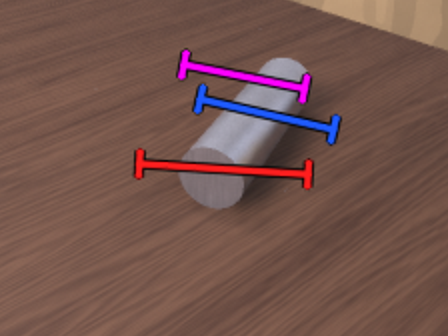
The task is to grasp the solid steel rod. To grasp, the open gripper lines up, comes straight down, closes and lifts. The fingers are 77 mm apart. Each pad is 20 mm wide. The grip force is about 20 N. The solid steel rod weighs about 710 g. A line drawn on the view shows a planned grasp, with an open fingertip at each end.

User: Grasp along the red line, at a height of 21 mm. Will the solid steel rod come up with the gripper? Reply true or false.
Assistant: false
